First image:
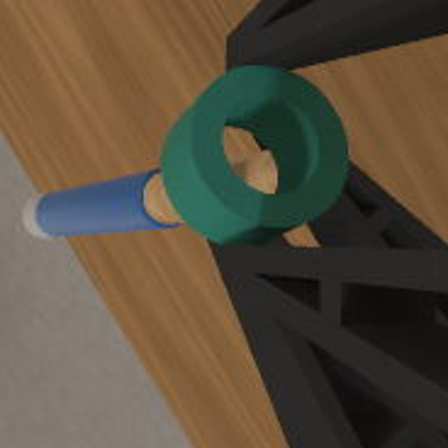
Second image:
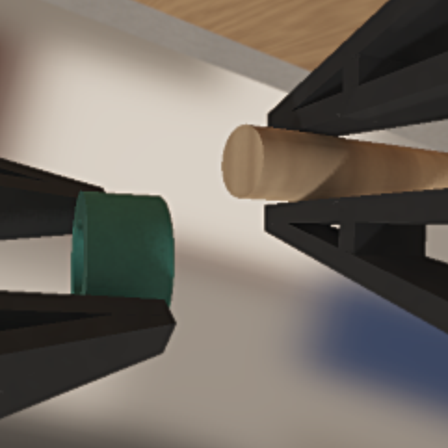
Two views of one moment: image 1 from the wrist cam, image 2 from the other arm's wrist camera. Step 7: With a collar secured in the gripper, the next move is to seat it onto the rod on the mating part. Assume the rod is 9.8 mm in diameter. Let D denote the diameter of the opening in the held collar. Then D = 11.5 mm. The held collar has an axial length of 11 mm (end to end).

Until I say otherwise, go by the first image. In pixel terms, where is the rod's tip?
[313, 176]
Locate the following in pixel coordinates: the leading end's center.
[234, 172]
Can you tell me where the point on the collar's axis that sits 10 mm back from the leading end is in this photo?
[268, 146]
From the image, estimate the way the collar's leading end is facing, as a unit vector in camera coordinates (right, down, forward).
[-0.28, 0.23, 0.93]
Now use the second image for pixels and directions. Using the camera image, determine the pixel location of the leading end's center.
[157, 263]
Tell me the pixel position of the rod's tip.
[241, 161]
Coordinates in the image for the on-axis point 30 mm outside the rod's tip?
[9, 137]
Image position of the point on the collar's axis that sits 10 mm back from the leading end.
[84, 262]
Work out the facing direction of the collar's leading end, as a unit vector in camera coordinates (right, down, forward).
[0.95, 0.04, 0.32]
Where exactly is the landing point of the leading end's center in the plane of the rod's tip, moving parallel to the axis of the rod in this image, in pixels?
[201, 263]
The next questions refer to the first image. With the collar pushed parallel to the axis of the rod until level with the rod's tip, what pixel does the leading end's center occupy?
[206, 177]
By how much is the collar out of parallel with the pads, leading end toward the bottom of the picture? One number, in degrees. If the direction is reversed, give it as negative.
+13
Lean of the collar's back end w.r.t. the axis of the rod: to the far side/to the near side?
near side
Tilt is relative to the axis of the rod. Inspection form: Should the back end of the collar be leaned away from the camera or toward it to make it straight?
The back end should be leaned 6° away from the camera.
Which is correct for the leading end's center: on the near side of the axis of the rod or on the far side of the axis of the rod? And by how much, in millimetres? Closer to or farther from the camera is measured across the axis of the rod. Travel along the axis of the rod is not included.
near side, 17 mm
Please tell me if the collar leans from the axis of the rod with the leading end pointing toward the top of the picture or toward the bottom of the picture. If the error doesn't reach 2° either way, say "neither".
down
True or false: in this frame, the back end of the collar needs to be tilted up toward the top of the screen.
False
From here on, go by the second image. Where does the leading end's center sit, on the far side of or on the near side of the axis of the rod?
far side
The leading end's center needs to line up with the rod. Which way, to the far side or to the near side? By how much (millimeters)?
near side, 9 mm
